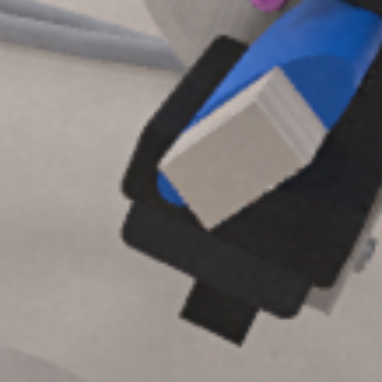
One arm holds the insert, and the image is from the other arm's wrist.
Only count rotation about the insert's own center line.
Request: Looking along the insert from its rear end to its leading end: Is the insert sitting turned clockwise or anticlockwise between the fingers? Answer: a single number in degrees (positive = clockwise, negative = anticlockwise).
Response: -29

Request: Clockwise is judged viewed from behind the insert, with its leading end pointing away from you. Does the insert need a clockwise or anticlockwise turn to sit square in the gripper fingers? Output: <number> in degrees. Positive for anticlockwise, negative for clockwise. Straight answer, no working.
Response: -29
